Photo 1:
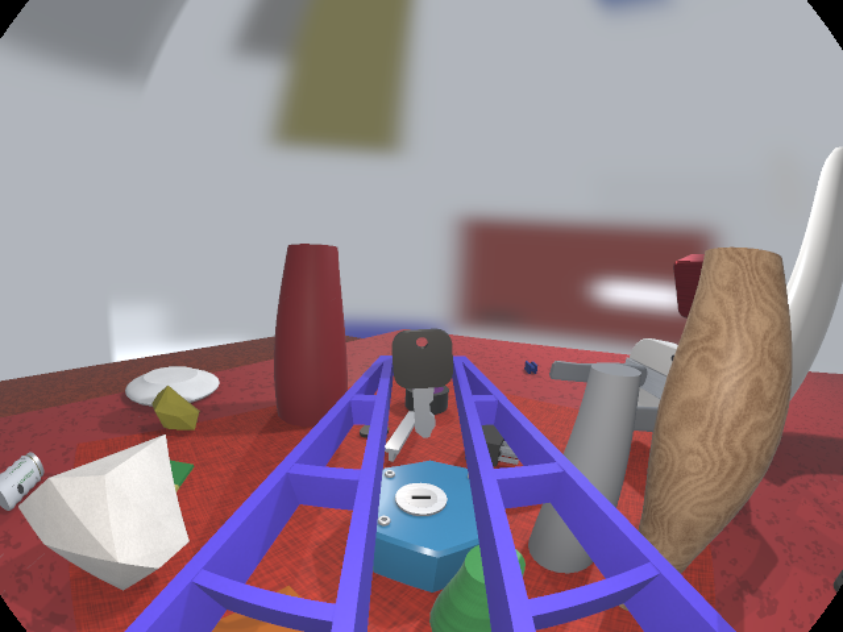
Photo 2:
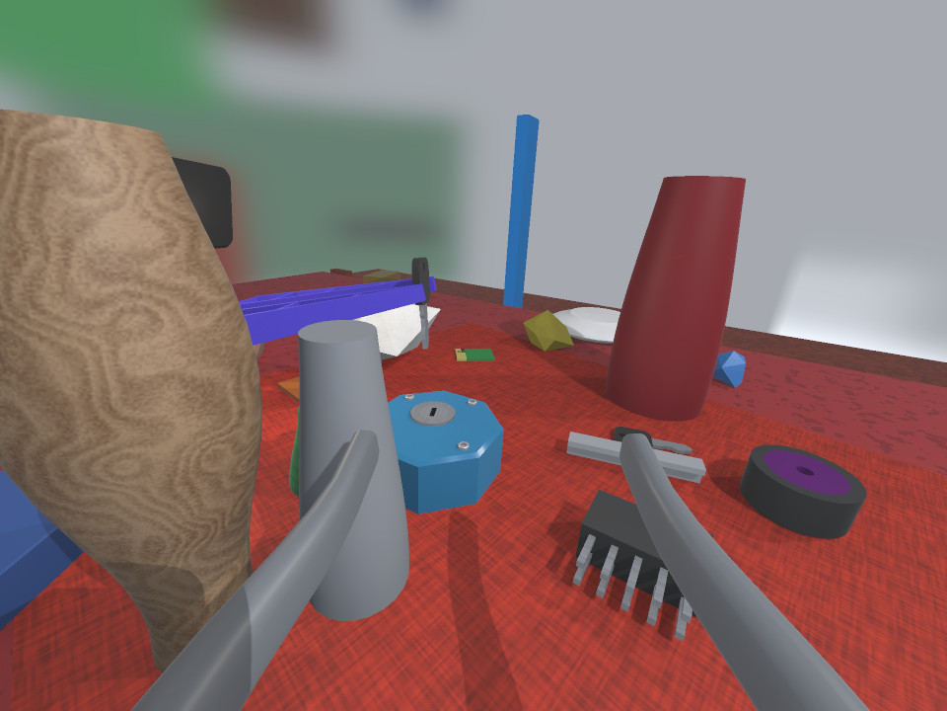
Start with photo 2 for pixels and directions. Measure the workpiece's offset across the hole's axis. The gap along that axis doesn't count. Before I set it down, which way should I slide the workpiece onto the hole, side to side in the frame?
Right
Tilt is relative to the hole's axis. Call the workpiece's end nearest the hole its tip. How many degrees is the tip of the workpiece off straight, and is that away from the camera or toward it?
7°, toward the camera
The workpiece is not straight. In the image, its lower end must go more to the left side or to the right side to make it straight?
left
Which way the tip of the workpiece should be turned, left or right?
It should be turned to the left.
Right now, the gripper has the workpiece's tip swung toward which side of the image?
Right
